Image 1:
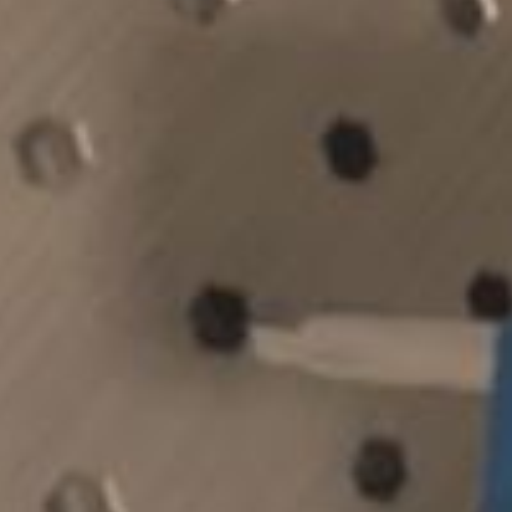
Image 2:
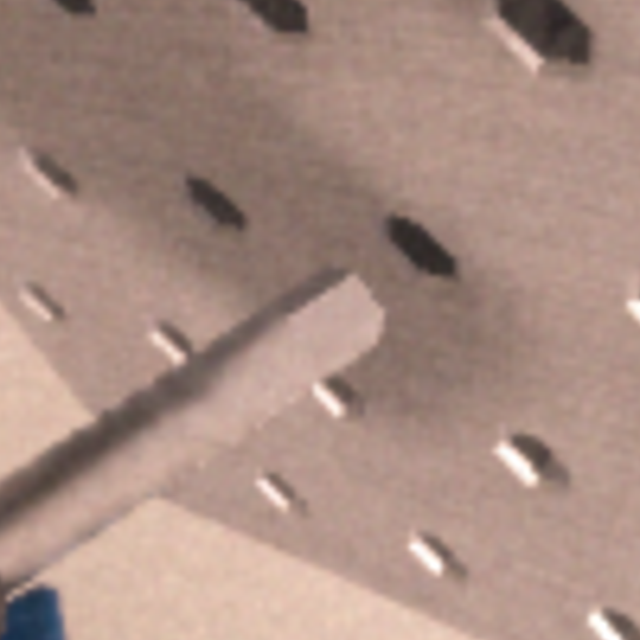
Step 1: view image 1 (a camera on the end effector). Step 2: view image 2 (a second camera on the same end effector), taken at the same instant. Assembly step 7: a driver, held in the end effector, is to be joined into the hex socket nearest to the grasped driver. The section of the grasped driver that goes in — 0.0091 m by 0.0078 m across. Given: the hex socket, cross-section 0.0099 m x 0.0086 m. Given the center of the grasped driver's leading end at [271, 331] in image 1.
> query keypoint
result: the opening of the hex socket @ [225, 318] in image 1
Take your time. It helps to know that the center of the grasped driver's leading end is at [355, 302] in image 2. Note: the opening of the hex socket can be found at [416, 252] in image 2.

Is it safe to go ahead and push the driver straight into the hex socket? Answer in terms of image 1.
No. Tilt the driver's tail end 13 degrees up in the image and 11 degrees towards the camera, pivoting on its tip. Twist it 3 degrees clockwise, as seen from its tail end. Move the driver 3.1 mm up in the image and 0.9 mm towards the camera. Then push it straight in.
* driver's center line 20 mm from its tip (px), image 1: [383, 346]
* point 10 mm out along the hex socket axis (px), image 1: [260, 309]
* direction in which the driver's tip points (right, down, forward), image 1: [-0.78, -0.14, 0.61]
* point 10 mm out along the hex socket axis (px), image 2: [360, 322]
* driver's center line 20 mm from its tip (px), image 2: [208, 401]
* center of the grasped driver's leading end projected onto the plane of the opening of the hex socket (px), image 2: [412, 232]
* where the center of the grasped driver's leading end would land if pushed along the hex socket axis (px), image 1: [236, 339]

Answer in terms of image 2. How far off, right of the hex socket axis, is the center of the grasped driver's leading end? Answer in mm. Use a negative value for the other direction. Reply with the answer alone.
-1.6
